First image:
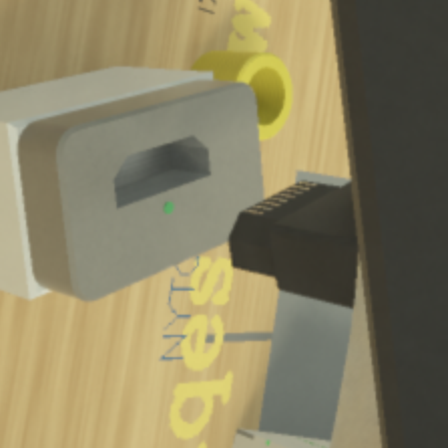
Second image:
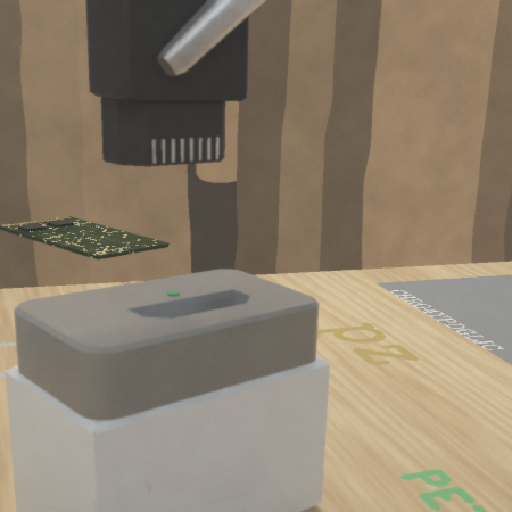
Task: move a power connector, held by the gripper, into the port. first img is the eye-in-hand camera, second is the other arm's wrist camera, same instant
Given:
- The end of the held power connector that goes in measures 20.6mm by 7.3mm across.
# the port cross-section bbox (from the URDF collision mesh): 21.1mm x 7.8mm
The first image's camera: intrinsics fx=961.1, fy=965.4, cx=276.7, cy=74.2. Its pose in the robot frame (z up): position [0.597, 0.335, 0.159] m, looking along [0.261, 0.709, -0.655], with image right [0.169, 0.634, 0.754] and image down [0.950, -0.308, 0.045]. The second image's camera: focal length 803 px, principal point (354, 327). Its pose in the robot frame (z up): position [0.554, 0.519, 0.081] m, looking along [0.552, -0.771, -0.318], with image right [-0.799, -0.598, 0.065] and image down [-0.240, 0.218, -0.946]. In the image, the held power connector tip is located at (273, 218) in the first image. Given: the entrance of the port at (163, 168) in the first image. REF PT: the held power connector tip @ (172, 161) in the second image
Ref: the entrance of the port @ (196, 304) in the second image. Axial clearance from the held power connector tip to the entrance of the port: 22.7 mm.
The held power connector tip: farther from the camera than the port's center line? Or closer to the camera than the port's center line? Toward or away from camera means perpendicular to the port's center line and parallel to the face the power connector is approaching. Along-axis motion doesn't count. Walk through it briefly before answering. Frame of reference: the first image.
The first image: tip at (273, 218), port at (163, 168)
The second image: tip at (172, 161), port at (196, 304)
Let g be the gap along the axis, d the offset away from the first image's camera, and s the offset downward in the first image
s ≈ 4.7 mm
In the first image it looks 17.6 mm out along the axis: 0.68 g + 0.73 d - 0.02 s = 17.6
In the second image it looks 22.9 mm out along the axis: 0.95 g - 0.06 d + 0.29 s = 22.9
Solving: g = 22.9 mm, d = 2.9 mm
Final answer: farther
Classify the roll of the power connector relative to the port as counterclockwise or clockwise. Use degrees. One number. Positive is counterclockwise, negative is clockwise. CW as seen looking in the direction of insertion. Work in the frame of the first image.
4
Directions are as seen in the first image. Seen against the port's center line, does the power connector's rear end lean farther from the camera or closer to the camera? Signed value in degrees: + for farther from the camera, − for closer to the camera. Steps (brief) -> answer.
Tip at (273, 218)
10 mm back along its center line: (325, 228)
If it were straight, that would be at (325, 228)
The difference has a component of 0.0 px closer to the camera
At about 4.17 px/mm, that's 0.0 / 4.17 = 0.0 mm
Its rear end leans asin(0.0 / 10) = 0° that way
Final answer: 0
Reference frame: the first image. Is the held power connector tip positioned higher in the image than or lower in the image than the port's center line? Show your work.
Tip at (273, 218), port at (163, 168)
Gap along the axis ≈ 22.7 mm
Pushed straight in, it lands at (171, 198)
Its miss has a component of 28.8 px down in the image
Scale that way ≈ 6.09 px/mm
Offset = 28.8 / 6.09 = 4.7 mm
Final answer: lower
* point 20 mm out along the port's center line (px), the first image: (252, 182)
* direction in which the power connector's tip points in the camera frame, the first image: [-0.75, -0.05, 0.65]
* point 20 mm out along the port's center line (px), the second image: (196, 183)
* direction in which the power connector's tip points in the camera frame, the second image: [-0.06, 0.95, 0.32]
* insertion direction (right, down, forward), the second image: [-0.06, 0.95, 0.32]
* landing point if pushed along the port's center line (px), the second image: (173, 297)
